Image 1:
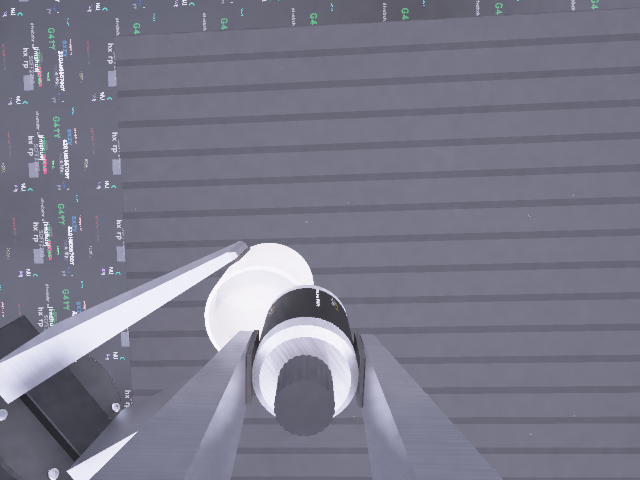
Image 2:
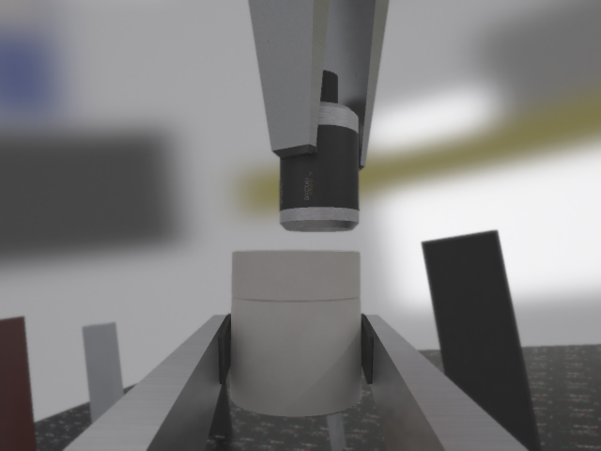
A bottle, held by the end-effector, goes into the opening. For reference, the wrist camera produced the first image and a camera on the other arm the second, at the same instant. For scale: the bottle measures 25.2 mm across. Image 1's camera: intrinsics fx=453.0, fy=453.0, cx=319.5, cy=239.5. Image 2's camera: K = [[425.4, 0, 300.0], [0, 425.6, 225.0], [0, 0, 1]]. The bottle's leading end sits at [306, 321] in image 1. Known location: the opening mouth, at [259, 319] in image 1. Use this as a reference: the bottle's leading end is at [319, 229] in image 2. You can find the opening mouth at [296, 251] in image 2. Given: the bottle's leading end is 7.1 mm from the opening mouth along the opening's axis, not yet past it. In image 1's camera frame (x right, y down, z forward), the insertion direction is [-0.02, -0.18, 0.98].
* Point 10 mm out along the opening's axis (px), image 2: [296, 216]
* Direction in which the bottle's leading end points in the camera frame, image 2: [0.00, 1.00, -0.08]

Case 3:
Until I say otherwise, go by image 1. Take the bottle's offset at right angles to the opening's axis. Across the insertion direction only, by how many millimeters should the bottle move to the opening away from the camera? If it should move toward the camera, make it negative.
+4 mm

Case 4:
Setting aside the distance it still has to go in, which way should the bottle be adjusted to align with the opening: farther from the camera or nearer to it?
Farther

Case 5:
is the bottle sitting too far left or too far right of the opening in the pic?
too far right

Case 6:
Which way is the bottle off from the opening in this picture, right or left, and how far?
Right, 15 mm
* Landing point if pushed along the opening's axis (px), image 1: [307, 314]
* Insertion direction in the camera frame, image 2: [0.00, 1.00, -0.08]
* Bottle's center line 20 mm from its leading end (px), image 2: [319, 167]
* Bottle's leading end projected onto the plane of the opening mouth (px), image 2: [319, 252]
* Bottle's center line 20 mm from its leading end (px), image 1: [306, 348]
